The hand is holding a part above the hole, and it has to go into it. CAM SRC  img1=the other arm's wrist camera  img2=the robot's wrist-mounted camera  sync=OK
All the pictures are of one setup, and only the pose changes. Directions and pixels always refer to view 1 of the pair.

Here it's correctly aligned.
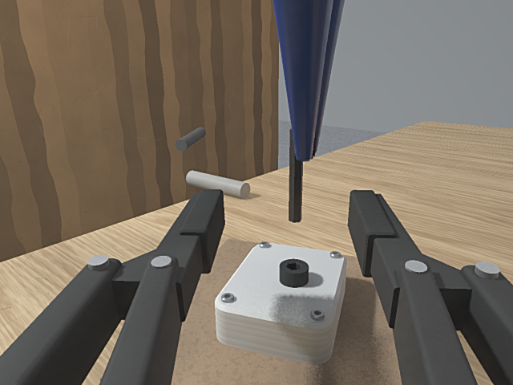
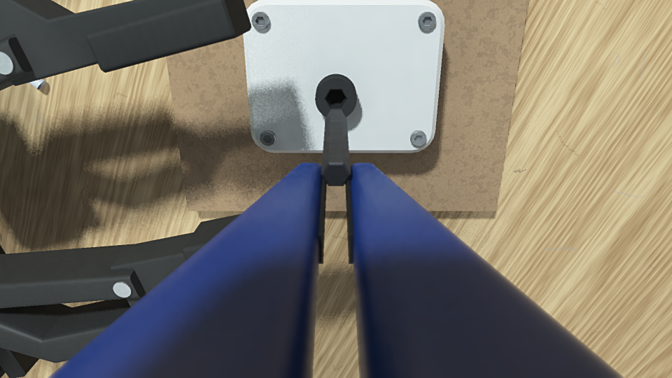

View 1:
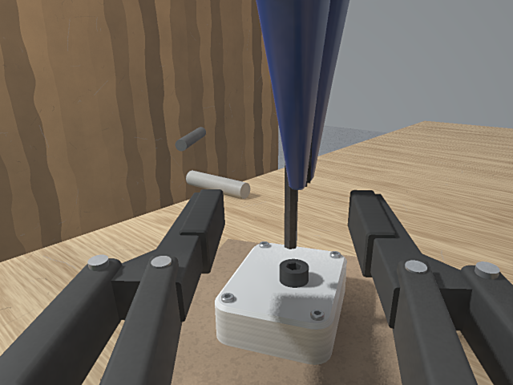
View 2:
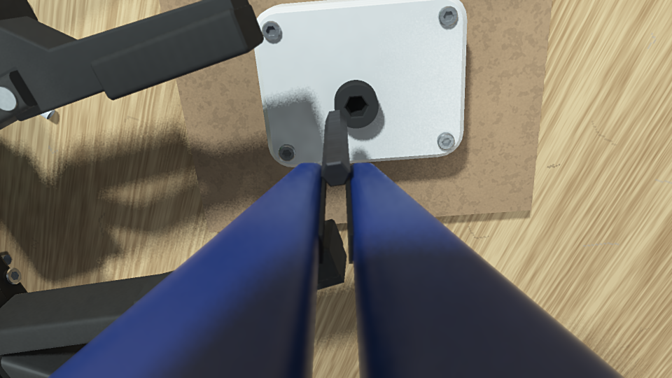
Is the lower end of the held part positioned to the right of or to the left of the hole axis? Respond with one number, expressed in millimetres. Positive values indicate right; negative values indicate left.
-1.5
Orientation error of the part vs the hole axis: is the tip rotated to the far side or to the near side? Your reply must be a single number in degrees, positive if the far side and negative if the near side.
0
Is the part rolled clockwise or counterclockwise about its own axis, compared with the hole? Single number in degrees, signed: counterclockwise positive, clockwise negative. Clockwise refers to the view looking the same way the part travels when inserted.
4
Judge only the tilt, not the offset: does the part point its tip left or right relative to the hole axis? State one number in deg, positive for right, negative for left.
0
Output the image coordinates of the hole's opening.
(294, 266)
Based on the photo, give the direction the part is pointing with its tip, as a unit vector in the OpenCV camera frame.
[0.02, 0.95, 0.33]

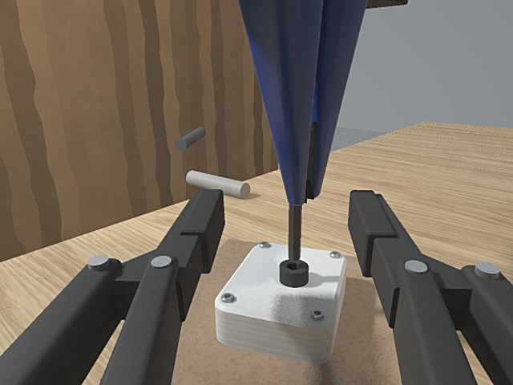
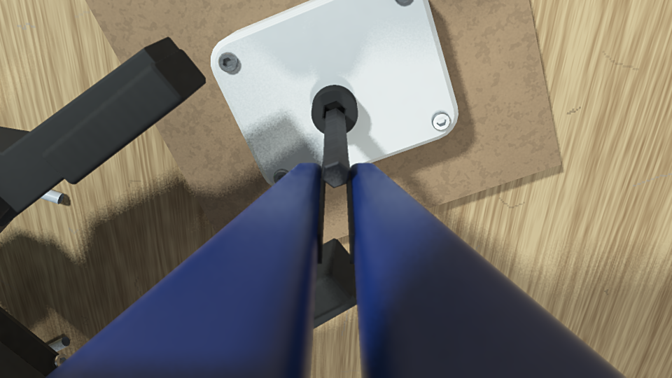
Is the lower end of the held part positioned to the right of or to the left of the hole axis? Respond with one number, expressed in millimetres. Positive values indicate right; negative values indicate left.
0.0
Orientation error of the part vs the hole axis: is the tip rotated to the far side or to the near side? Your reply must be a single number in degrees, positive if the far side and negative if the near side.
0
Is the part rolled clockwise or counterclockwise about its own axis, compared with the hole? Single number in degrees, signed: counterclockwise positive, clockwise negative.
0
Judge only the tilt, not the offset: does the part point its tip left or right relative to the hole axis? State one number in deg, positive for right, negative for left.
0
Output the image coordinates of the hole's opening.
(294, 266)
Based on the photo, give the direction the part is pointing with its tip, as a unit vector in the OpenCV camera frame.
[0.01, 0.95, 0.32]
